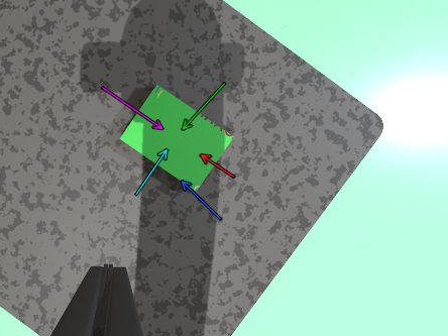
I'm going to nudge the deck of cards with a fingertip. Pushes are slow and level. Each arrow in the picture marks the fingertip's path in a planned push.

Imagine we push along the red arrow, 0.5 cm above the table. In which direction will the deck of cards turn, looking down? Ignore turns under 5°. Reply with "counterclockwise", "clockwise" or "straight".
straight
